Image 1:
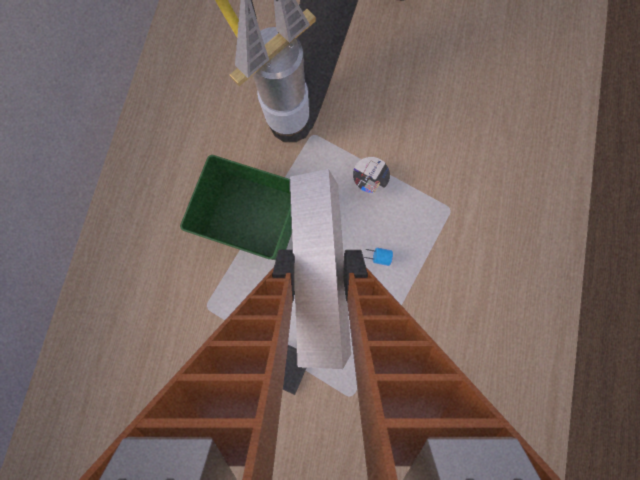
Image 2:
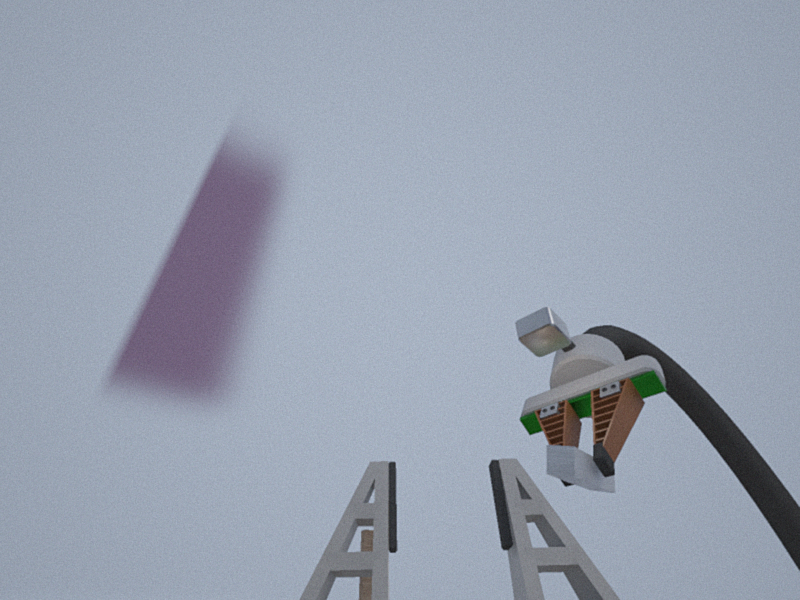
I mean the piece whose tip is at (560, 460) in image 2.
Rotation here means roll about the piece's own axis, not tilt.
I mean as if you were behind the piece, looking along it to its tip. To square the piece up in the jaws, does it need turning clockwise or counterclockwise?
clockwise

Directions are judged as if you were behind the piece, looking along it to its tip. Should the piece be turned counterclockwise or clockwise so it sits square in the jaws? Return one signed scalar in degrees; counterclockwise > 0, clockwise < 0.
-18

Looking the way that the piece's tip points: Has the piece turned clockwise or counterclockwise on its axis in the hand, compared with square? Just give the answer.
counterclockwise
